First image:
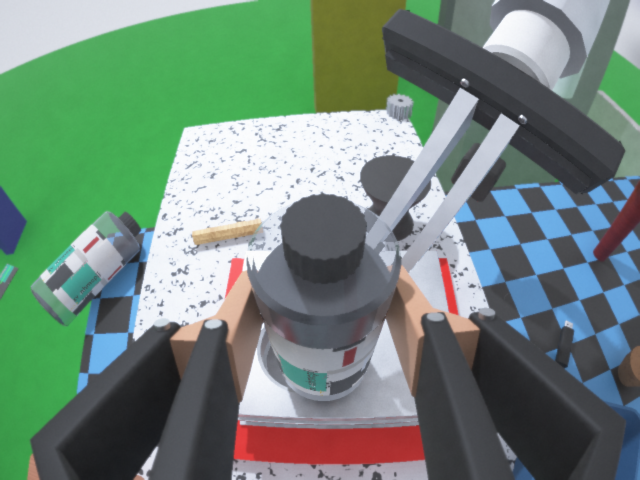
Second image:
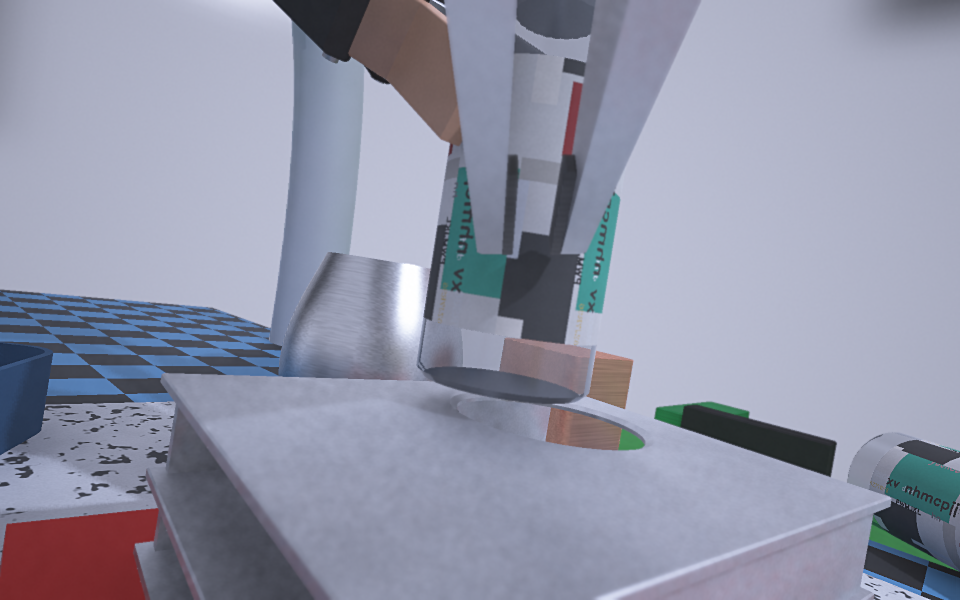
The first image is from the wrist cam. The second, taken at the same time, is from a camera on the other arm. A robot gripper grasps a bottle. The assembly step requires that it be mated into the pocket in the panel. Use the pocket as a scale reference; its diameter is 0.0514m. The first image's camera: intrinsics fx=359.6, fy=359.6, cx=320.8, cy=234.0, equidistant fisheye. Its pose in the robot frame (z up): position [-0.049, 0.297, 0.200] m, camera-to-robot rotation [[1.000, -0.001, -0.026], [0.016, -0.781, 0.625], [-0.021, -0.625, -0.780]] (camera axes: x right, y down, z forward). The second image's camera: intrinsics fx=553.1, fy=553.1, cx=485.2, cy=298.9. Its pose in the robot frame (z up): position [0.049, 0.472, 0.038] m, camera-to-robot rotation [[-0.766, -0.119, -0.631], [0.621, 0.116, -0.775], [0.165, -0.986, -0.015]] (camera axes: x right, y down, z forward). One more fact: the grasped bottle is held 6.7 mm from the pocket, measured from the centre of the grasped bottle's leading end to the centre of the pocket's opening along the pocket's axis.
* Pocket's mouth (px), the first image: (304, 346)
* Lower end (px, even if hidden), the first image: (323, 359)
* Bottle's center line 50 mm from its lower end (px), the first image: (323, 320)
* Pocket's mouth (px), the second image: (549, 416)
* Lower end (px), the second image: (501, 383)
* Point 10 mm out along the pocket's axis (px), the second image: (556, 380)
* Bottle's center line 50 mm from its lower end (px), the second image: (529, 202)
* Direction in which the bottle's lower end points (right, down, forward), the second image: [-0.15, 0.99, 0.03]
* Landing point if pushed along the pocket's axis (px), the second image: (497, 407)
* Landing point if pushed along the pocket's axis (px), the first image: (323, 363)
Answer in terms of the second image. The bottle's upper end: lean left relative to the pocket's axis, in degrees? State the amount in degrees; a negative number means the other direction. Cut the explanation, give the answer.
+1
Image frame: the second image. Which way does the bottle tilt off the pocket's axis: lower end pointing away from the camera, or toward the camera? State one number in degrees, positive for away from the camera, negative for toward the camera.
+1
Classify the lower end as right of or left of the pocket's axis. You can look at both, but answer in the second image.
Left
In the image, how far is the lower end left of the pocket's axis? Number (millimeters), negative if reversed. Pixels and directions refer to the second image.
+14.6
